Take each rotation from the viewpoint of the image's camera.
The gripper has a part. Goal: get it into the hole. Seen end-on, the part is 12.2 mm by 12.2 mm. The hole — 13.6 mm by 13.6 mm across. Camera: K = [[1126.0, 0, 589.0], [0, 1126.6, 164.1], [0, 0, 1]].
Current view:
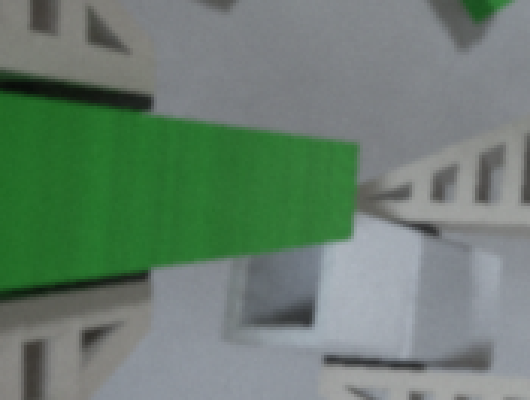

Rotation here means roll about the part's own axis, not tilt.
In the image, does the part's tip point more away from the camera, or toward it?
away
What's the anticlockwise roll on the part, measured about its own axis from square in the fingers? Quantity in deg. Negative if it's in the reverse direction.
-3
